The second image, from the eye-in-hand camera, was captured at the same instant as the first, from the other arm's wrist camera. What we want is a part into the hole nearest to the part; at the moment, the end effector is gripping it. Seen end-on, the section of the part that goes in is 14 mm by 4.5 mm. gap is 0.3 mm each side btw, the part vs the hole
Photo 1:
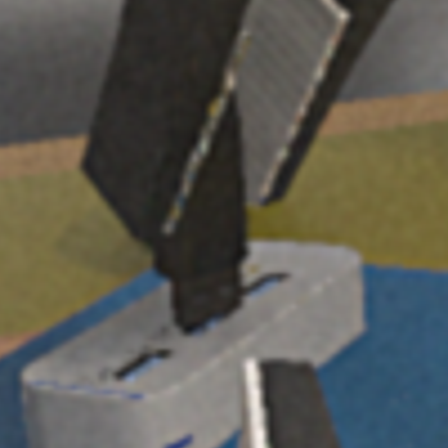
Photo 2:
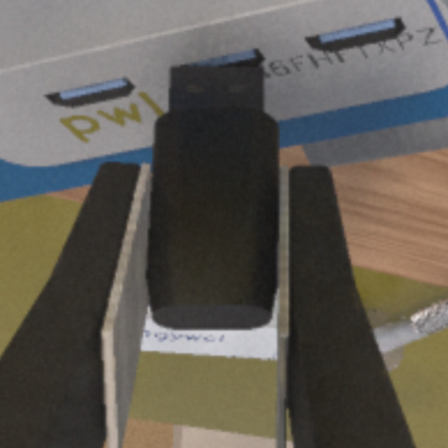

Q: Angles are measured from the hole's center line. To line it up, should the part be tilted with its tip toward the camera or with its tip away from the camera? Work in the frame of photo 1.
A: Tilt it 2° with its tip toward the camera.
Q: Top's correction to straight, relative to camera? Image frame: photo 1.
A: 2° away from the camera.
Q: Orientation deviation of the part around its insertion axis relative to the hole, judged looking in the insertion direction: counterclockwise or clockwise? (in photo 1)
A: clockwise
